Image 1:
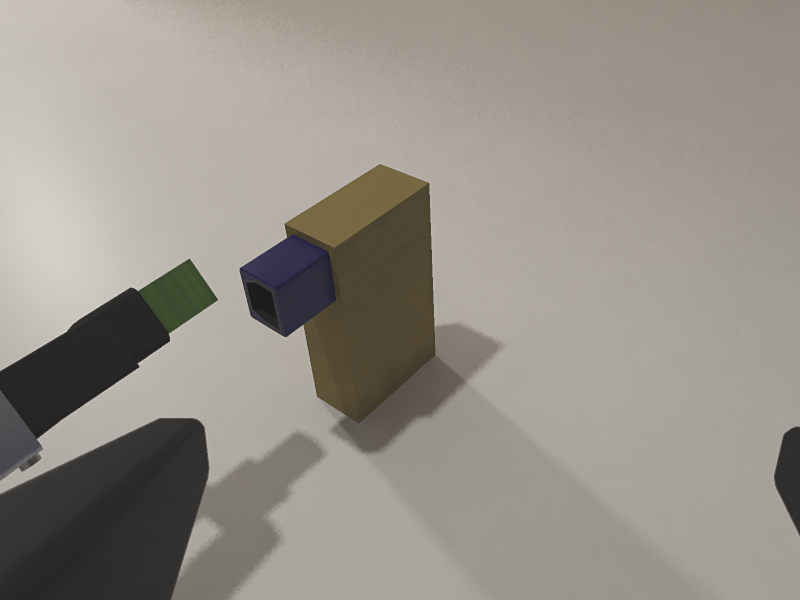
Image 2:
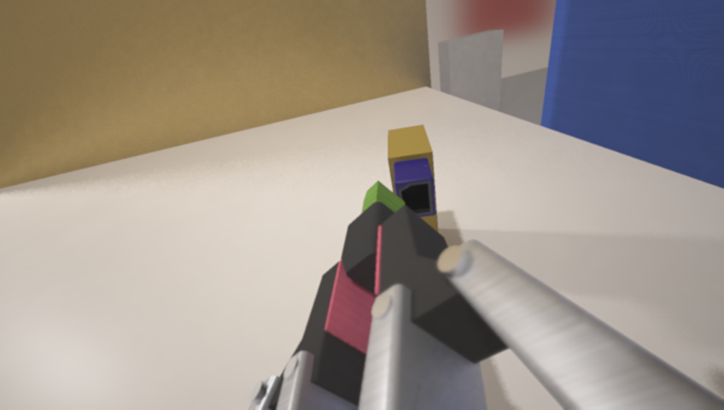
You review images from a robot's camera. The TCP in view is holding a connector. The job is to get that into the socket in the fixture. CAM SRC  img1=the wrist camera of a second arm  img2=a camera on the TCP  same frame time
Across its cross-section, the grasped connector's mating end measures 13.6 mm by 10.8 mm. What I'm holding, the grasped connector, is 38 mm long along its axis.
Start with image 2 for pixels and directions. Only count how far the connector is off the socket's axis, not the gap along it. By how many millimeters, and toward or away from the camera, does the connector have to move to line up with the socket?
7.3 mm away from the camera.
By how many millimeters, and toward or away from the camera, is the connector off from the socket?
7.3 mm toward the camera.
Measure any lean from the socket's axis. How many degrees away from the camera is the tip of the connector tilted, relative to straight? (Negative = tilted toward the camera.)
-3°
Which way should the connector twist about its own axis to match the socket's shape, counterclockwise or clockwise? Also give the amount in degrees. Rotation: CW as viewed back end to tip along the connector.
38° clockwise
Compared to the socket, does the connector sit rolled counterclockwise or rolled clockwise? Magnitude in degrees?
38° counterclockwise
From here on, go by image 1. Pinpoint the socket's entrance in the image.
[262, 303]
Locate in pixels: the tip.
[198, 282]
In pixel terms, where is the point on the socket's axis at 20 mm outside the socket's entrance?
[206, 342]
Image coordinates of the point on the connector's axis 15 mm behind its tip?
[153, 311]
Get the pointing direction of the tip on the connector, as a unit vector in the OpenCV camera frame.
[0.66, -0.54, 0.52]
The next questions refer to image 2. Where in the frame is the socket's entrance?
[415, 199]
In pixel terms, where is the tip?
[381, 199]
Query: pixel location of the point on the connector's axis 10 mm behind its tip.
[380, 214]
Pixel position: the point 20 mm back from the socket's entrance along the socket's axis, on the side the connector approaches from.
[420, 227]
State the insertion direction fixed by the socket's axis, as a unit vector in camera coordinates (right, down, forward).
[0.08, -0.53, 0.85]
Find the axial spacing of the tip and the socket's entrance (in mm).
10.4
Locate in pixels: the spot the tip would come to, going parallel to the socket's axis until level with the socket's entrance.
[382, 186]
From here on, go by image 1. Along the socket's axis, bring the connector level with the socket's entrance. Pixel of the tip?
[227, 264]
